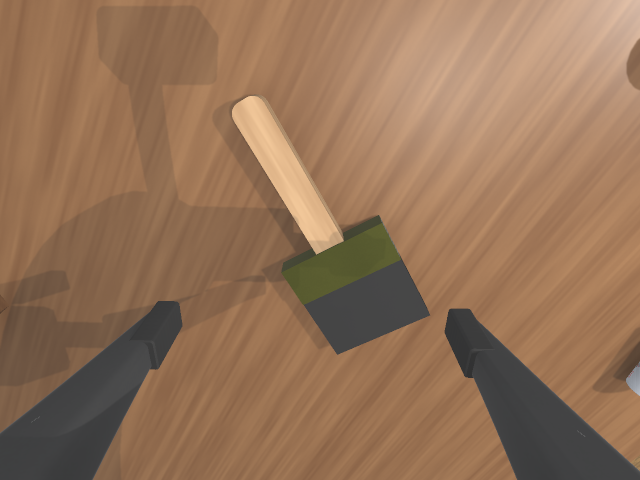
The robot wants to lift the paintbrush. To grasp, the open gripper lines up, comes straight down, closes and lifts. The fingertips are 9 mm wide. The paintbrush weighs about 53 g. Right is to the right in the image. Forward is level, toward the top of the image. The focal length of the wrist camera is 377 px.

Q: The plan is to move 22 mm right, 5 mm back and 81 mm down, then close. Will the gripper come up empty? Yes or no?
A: No

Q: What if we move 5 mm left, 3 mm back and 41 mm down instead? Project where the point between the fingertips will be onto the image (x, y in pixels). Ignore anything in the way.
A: (305, 272)

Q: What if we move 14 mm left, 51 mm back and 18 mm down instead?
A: (286, 382)

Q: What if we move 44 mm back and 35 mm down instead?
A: (316, 347)

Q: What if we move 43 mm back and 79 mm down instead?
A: (317, 299)

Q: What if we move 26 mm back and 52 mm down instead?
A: (316, 299)

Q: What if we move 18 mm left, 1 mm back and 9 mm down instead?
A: (270, 307)

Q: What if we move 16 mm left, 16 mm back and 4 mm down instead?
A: (276, 343)

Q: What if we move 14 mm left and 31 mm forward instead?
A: (272, 245)
